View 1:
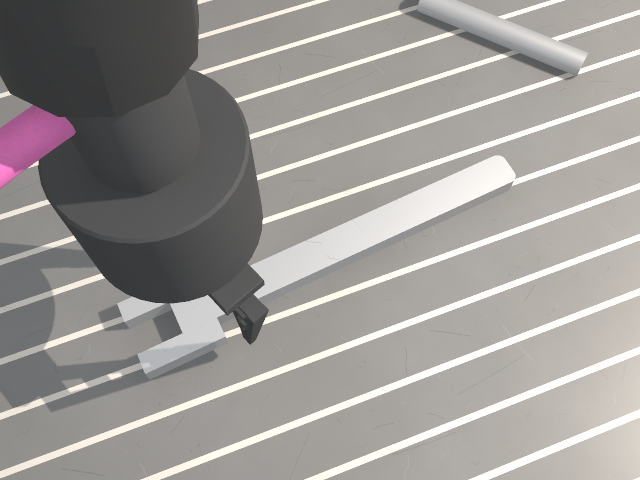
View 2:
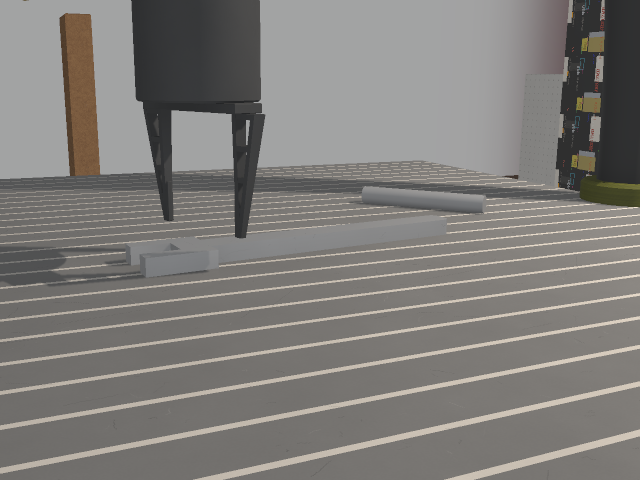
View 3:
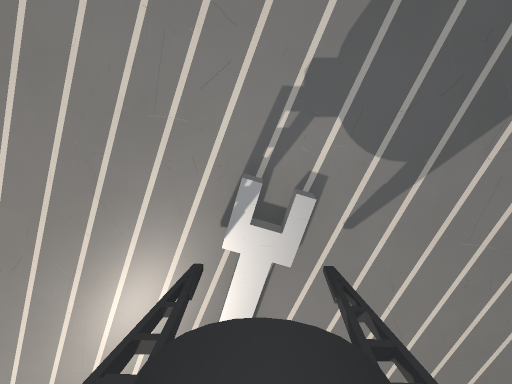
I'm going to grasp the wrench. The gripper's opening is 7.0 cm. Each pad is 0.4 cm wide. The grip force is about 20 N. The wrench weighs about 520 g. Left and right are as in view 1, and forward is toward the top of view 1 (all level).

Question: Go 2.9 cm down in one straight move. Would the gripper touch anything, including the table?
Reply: Yes.
